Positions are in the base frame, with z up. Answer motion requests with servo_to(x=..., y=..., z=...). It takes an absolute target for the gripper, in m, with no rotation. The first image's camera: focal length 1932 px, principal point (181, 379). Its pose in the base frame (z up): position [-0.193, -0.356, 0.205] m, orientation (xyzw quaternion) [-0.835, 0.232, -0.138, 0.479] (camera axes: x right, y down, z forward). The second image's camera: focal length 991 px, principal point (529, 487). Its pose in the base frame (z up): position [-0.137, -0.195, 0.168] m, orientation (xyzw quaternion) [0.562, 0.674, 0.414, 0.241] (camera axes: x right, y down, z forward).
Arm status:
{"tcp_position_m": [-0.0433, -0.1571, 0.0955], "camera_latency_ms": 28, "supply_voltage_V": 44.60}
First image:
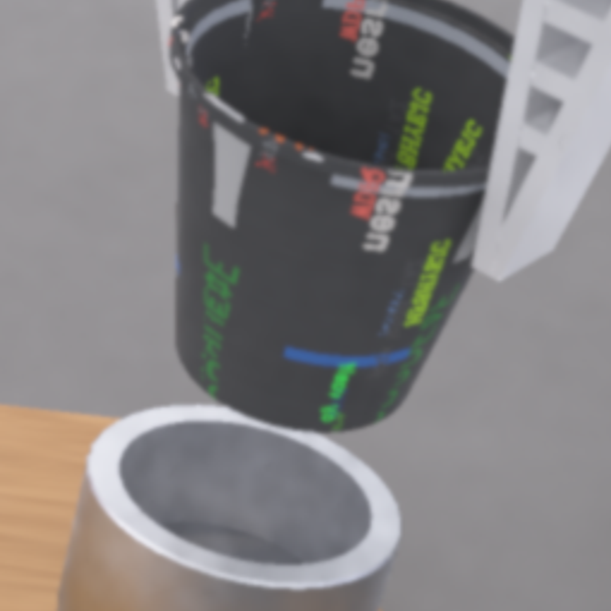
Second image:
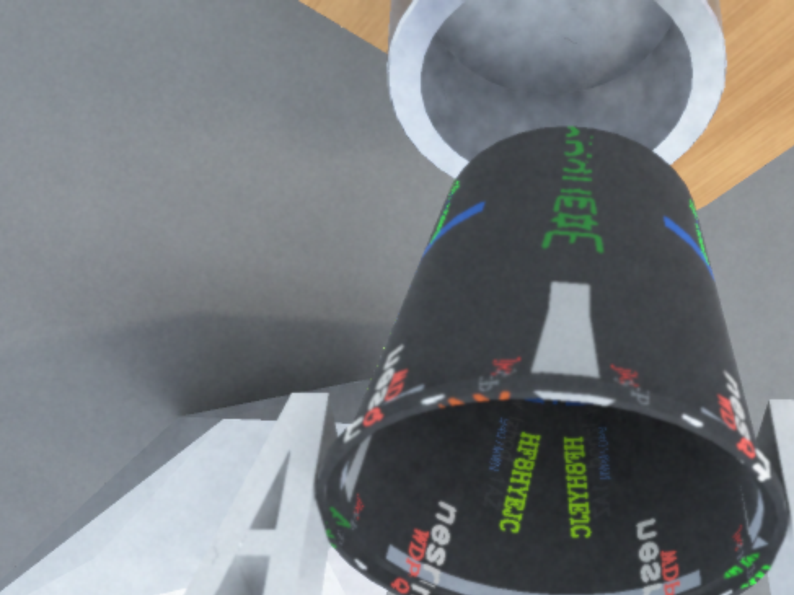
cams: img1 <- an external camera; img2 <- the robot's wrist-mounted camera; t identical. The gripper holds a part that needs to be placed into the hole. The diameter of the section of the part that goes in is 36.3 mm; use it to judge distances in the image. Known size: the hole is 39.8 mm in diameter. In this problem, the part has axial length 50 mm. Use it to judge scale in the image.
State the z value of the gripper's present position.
0.0955 m

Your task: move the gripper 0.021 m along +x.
servo_to(x=-0.0223, y=-0.1571, z=0.0955)

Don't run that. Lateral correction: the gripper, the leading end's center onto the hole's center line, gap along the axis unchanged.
servo_to(x=-0.0480, y=-0.1600, z=0.0961)
